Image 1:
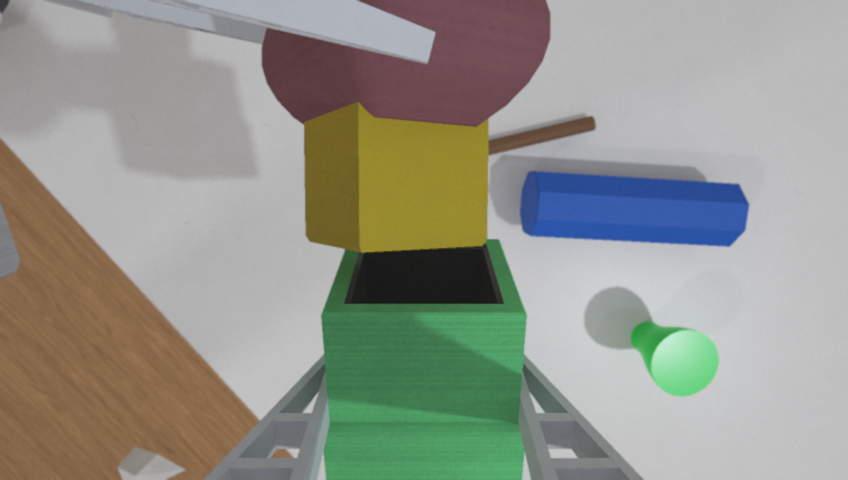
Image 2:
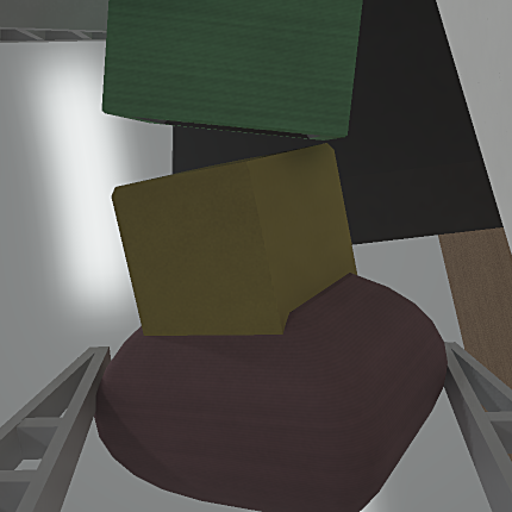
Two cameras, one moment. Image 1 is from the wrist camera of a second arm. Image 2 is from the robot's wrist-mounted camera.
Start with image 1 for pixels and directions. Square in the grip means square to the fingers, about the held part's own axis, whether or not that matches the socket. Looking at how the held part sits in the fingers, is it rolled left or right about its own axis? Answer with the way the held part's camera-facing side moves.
right

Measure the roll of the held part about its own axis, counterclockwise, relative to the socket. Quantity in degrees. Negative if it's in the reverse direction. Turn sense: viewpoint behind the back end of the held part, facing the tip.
32

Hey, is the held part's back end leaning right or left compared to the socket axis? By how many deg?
right, 1 degree

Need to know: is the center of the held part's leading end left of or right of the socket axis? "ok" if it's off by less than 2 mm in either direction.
left

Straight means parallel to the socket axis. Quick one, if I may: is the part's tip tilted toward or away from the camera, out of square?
Toward

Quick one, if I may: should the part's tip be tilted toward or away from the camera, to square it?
Away

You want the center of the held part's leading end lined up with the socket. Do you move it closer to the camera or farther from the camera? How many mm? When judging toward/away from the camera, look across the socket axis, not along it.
0.0 mm
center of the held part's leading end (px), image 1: (392, 243)
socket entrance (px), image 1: (423, 270)
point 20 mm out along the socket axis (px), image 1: (423, 184)
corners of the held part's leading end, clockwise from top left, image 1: (309, 241), (414, 237), (482, 245), (361, 252)
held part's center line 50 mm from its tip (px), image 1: (392, 10)
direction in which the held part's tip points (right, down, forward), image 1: [0.00, 1.00, 0.08]
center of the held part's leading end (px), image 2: (225, 164)
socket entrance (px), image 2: (231, 129)
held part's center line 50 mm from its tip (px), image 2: (279, 422)
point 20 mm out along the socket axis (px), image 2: (222, 232)
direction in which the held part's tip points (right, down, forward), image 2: [-0.20, -0.97, -0.12]
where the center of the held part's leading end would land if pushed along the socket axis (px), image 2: (228, 127)
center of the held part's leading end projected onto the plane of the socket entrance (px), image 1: (393, 270)

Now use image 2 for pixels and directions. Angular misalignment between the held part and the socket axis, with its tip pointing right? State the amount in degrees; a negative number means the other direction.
-17

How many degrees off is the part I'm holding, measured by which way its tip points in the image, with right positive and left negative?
-17°
